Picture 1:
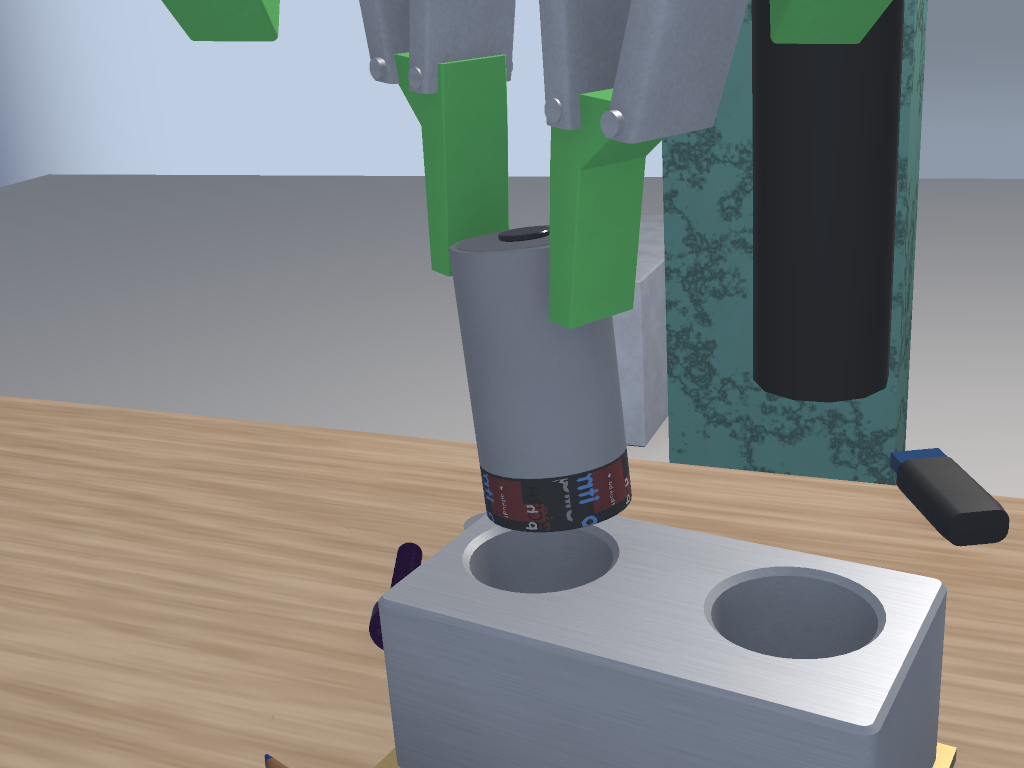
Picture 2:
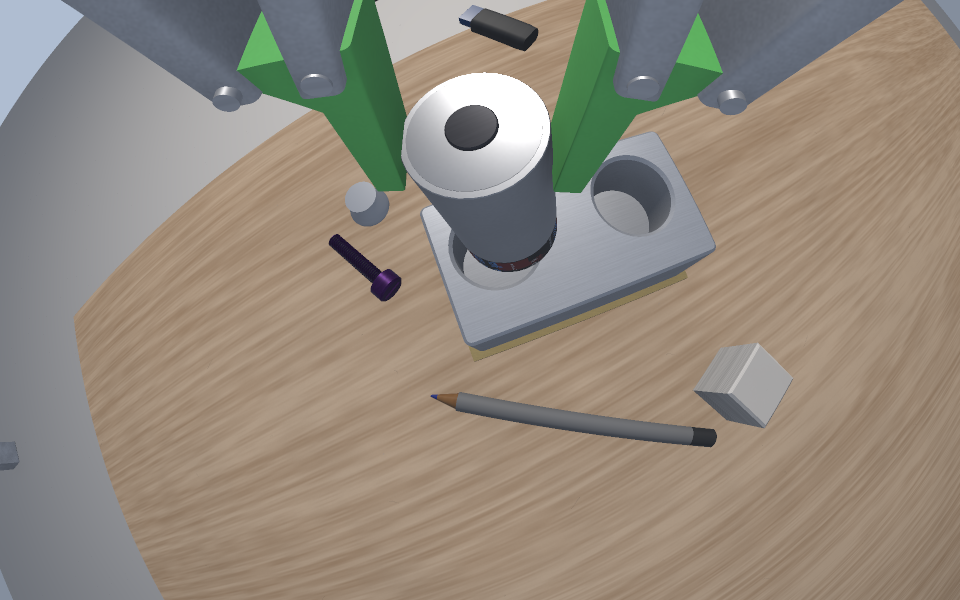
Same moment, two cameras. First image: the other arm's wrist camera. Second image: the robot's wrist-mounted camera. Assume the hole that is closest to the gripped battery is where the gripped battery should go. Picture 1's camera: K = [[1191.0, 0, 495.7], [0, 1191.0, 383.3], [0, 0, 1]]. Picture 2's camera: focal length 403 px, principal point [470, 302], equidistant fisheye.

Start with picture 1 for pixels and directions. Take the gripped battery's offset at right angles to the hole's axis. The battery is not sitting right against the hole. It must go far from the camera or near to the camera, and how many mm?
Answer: Far from the camera, by 3 mm.

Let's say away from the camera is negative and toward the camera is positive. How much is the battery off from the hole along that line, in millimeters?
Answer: +3 mm

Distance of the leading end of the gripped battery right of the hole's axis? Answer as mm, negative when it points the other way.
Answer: 5

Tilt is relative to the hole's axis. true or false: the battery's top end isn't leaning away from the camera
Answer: false

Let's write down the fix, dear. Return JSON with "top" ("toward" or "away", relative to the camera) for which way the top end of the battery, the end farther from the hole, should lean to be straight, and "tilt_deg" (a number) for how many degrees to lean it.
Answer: {"top": "toward", "tilt_deg": 4.7}

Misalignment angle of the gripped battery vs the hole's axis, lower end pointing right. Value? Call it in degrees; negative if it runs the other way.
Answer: 3.5

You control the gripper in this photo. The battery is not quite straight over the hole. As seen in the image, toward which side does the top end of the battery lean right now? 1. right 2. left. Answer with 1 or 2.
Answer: 2

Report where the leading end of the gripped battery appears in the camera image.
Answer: [558, 504]

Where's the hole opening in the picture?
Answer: [540, 553]

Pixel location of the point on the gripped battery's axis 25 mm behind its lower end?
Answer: [545, 398]

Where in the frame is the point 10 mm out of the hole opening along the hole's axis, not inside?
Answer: [538, 514]

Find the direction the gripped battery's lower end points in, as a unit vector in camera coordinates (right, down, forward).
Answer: [0.13, 0.96, 0.26]

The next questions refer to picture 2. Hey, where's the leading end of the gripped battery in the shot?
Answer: [509, 226]

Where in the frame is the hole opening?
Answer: [495, 243]

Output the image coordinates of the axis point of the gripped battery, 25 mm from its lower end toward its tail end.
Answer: [498, 197]

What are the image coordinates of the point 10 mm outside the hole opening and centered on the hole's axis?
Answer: [494, 235]

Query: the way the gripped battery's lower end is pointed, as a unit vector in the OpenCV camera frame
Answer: [0.22, 0.16, 0.96]

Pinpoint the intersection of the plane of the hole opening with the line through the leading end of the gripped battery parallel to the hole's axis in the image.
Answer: [510, 239]

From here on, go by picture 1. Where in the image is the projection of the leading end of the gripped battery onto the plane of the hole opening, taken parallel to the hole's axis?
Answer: [562, 559]

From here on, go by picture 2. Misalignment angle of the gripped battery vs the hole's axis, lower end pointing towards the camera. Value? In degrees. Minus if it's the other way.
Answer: 0.9

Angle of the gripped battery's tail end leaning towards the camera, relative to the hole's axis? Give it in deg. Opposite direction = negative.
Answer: -0.9

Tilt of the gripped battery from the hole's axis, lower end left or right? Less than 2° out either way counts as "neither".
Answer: right

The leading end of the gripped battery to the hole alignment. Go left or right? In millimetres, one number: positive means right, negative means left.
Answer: -6

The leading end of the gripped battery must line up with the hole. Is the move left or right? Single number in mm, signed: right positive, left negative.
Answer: -6
